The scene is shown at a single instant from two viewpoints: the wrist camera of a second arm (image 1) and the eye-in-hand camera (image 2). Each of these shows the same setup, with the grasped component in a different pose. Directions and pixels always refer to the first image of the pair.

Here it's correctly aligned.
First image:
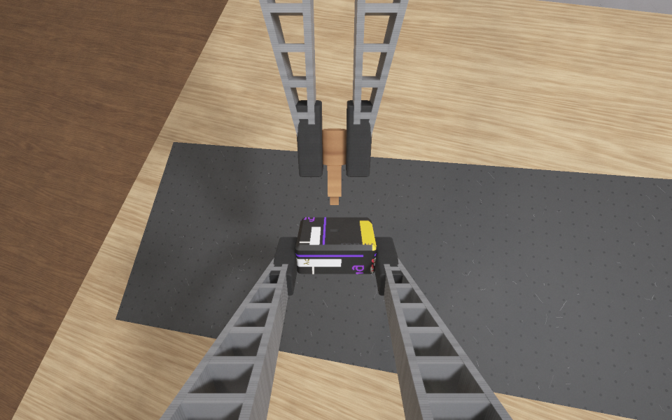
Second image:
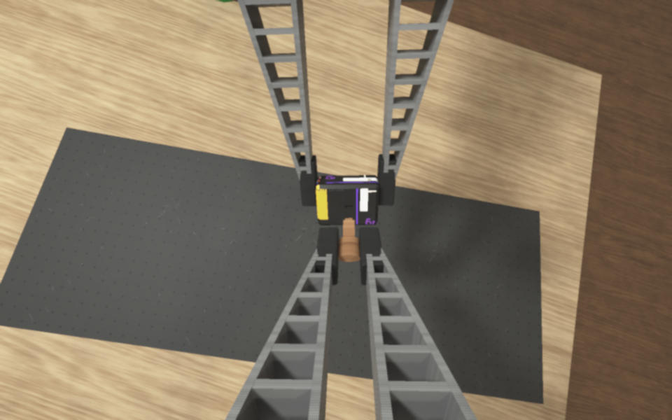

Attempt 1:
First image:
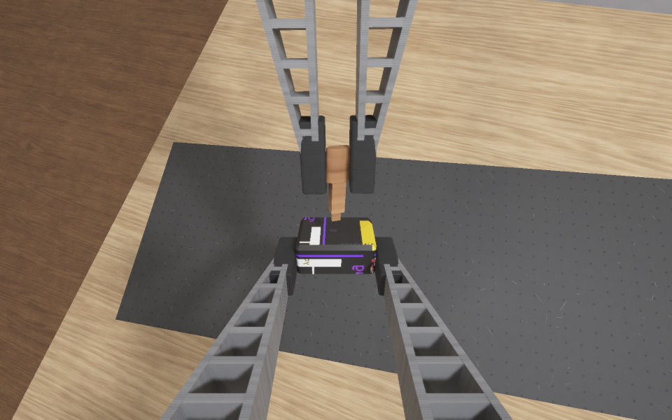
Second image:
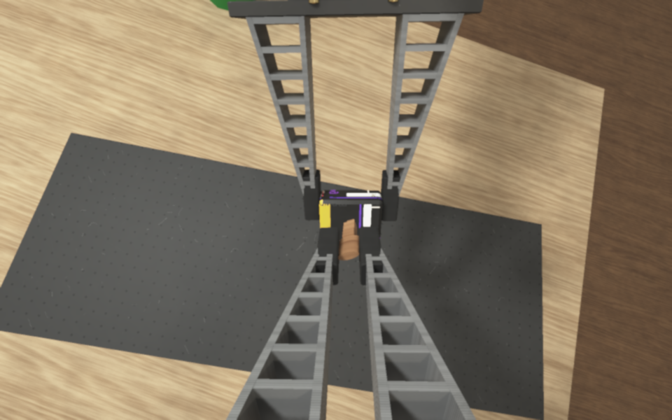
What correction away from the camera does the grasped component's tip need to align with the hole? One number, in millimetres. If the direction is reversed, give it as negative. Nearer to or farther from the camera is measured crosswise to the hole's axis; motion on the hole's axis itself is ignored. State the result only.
6.8
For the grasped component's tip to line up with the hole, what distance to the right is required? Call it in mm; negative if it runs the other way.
-0.6
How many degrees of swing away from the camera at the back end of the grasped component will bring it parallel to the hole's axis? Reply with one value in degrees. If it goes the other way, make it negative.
3
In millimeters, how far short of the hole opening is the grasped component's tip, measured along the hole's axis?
10.3 mm

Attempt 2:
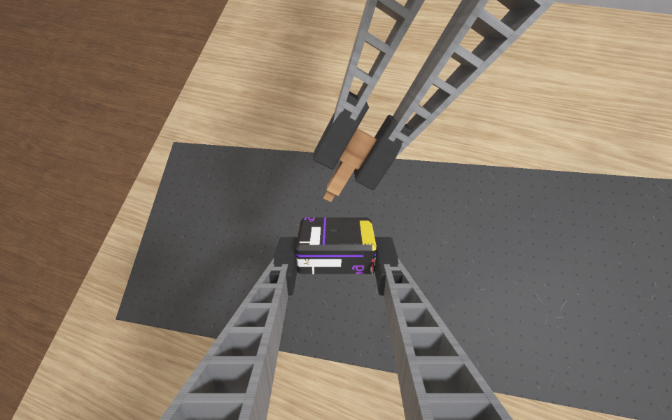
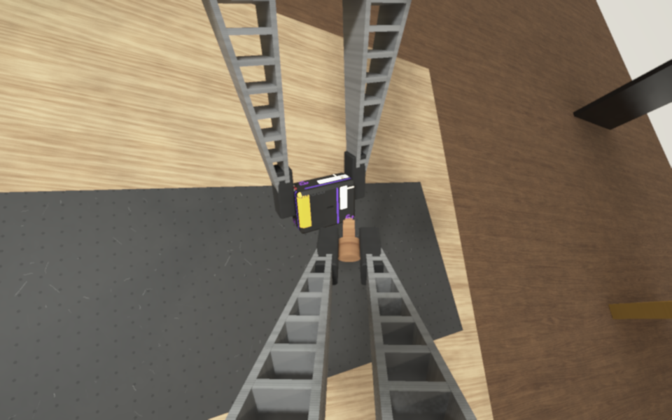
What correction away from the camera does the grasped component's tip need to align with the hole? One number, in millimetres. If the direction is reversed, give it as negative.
0.0
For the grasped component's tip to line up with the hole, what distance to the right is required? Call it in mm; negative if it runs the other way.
3.4
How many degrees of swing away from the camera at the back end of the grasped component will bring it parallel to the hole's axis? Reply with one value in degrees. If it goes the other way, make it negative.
1
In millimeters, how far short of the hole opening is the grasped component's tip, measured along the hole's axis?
17.5 mm

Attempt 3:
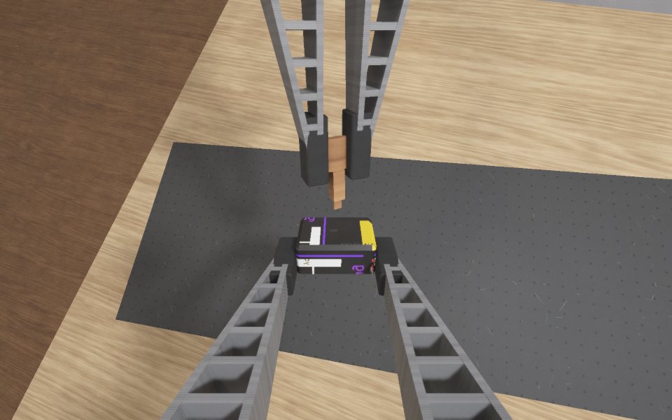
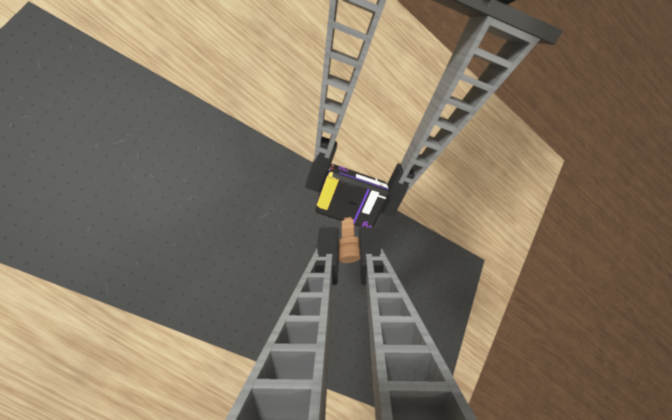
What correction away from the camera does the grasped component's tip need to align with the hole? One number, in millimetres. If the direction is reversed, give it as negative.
-4.8
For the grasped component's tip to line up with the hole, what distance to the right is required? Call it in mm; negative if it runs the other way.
-1.3
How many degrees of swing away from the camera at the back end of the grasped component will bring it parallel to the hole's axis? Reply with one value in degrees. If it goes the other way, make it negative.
-1
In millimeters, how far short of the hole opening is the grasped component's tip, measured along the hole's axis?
10.1 mm

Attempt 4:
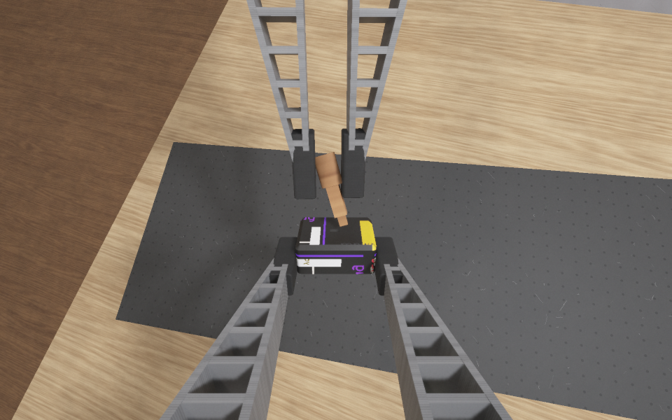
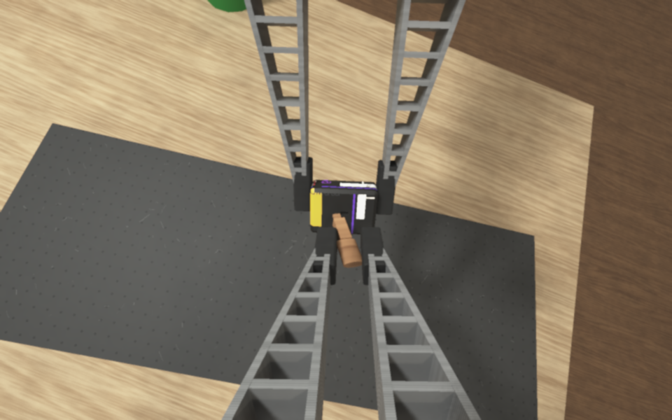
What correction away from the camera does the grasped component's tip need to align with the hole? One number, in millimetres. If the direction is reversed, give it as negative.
0.6
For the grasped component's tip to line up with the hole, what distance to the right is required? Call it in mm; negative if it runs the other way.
-4.7
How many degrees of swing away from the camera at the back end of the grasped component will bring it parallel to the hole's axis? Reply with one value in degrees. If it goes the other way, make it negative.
-17
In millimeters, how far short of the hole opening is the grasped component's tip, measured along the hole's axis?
3.5 mm
